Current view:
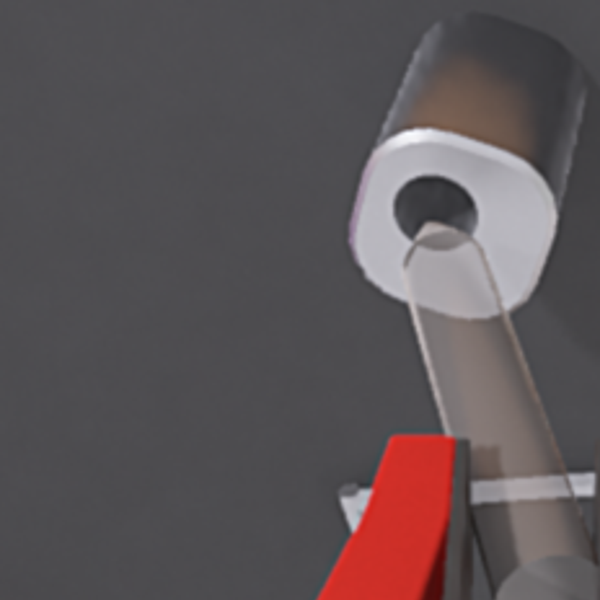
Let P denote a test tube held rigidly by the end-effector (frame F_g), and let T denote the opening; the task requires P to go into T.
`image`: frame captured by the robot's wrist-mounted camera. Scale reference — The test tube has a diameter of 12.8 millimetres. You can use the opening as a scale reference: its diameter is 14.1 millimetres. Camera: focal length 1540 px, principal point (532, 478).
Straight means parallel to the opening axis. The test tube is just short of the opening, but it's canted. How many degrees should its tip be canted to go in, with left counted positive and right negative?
-17.8°
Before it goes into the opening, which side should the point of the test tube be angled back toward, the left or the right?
It should be angled back toward the right.
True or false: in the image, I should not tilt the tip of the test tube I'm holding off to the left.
True
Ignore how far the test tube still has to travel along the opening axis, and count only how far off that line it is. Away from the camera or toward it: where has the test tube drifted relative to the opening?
Toward it
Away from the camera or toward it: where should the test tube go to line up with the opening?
Away from it
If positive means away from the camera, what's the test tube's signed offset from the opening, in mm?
-3.8 mm
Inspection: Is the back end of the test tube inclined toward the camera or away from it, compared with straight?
The back end is inclined 8.4° toward the camera.
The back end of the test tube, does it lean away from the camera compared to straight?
No
